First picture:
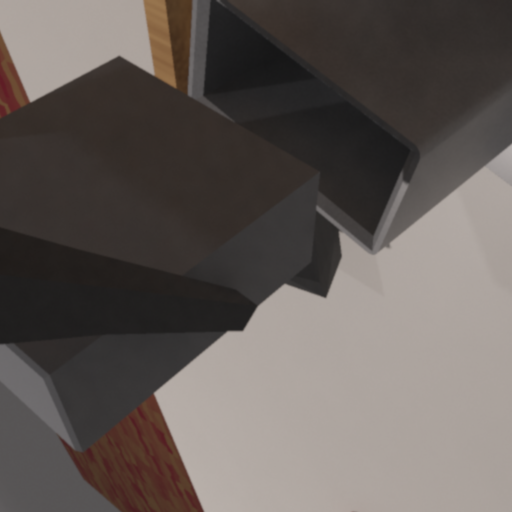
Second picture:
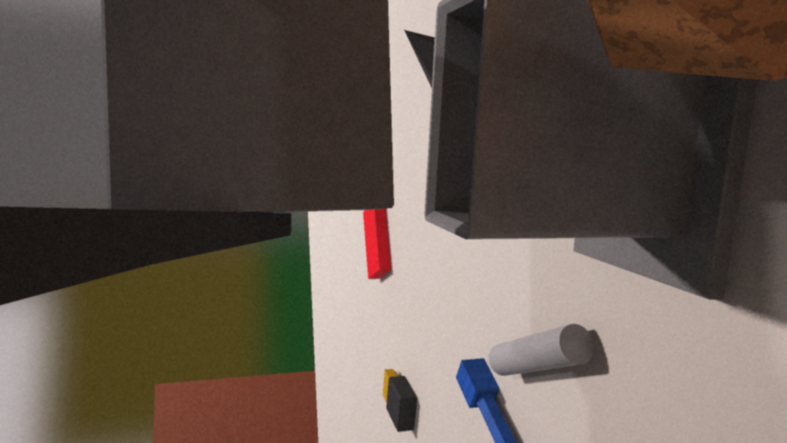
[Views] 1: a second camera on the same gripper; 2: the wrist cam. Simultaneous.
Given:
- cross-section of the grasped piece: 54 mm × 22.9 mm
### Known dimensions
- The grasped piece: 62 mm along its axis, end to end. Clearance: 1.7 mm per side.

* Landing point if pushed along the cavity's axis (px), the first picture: [286, 114]
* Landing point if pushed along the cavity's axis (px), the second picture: [454, 109]
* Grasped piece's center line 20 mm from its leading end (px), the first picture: [146, 204]
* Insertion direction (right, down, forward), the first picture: [0.69, -0.58, 0.44]
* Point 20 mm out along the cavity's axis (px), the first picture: [224, 163]
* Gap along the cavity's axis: 21.1 mm
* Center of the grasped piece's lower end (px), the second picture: [379, 104]

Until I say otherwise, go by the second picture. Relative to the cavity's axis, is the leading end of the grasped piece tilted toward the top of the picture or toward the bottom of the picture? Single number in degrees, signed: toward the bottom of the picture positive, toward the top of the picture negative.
-1.9
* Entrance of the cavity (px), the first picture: [288, 123]

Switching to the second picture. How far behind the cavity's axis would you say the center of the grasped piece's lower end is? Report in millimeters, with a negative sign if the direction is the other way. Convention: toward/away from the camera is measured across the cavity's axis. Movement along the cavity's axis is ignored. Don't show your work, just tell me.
-1.5

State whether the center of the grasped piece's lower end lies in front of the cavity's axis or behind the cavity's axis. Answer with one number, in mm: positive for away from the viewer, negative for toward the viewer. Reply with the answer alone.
-1.5
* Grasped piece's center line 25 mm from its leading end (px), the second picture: [280, 101]

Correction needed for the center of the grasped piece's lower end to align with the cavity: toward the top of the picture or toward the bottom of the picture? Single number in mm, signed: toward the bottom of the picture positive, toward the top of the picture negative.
+1.2

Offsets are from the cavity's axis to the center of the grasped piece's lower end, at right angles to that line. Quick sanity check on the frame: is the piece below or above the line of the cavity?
Above

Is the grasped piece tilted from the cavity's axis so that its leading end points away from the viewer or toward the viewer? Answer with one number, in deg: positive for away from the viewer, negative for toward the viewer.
-0.5
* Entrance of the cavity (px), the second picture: [451, 113]
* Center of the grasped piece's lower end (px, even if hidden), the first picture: [217, 156]
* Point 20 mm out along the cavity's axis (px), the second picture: [381, 109]

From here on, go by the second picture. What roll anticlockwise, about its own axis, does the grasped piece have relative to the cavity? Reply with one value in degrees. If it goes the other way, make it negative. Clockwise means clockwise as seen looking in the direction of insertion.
+9.5
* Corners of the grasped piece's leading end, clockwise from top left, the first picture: [125, 58], [319, 171], [310, 255], [139, 145]

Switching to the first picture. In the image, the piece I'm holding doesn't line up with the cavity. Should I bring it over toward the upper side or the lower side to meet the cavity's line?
lower
